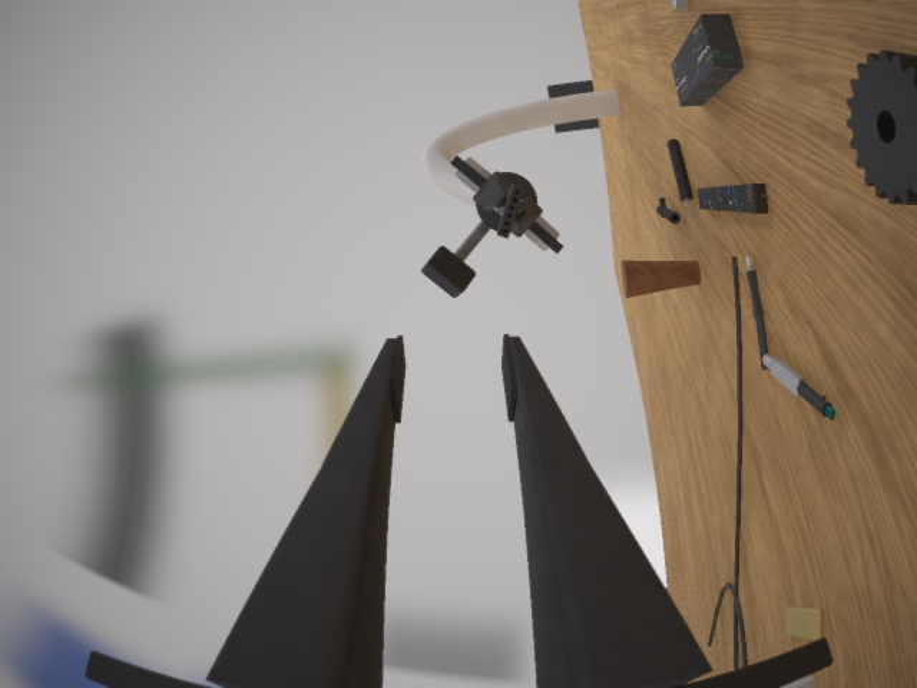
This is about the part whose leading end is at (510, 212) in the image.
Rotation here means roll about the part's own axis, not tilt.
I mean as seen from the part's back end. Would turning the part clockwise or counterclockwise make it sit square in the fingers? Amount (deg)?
22.6° counterclockwise

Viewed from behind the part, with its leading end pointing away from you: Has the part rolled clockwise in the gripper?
Yes

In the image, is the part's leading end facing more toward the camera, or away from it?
Toward

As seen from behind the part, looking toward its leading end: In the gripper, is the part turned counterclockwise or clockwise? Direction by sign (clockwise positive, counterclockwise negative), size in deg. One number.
22.6

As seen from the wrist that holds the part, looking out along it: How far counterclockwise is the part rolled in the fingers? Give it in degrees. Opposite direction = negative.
-22.6
